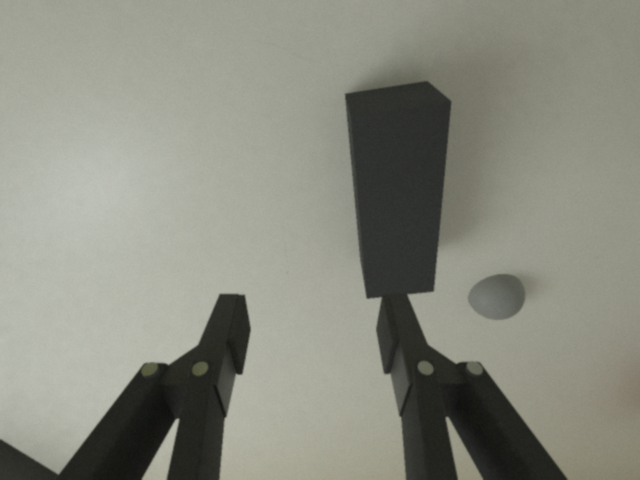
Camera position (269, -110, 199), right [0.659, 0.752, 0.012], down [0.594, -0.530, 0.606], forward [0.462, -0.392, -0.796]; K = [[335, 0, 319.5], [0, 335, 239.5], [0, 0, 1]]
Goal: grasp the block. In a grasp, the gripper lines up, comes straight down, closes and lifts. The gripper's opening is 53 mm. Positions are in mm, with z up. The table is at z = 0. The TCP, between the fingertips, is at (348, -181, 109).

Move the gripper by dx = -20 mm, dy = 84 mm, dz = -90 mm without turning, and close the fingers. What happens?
It slips out as the fingers close.

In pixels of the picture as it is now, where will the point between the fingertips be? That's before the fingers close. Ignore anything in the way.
(412, 75)

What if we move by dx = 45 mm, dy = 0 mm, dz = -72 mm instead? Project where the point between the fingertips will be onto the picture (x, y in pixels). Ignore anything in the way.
(361, 260)

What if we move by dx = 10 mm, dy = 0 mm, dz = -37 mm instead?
(327, 265)

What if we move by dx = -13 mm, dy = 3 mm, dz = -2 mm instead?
(298, 287)

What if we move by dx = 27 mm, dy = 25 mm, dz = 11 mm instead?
(407, 339)
